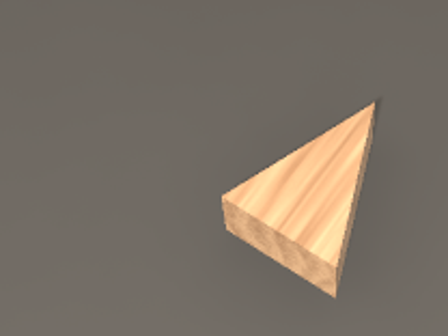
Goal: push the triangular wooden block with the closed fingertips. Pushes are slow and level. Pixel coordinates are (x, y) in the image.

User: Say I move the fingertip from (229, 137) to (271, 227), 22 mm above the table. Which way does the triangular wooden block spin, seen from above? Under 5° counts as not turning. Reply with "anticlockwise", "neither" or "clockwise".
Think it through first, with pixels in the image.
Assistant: In the image, it goes mostly down.
The center of mass is at (311, 203). Projected to the push's height, it's at (311, 191).
The push's line passes left of the center of mass.
Pushing down, left of the center of mass, turns it counterclockwise.
Answer: anticlockwise
